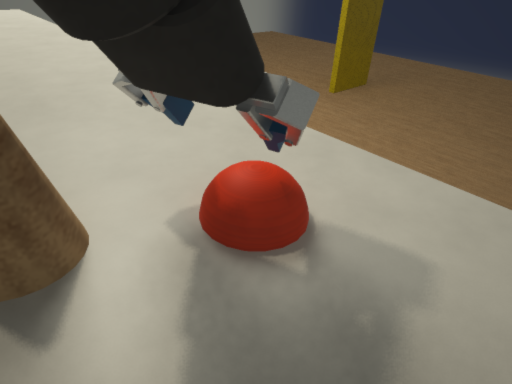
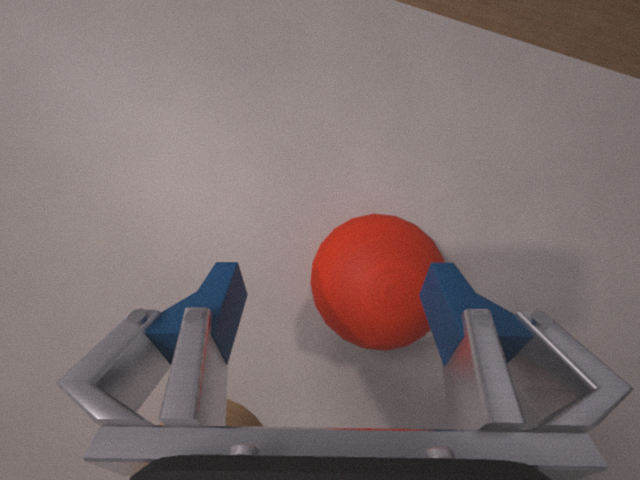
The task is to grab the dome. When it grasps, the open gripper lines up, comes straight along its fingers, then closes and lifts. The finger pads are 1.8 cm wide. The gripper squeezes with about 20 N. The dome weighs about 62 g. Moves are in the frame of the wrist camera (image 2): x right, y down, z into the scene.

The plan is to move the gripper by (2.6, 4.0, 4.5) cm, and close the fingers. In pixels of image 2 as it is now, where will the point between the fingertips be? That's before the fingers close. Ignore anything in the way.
(379, 343)

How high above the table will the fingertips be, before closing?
1.0 cm

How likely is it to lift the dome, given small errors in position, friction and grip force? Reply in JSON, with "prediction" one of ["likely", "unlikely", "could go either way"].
{"prediction": "unlikely"}
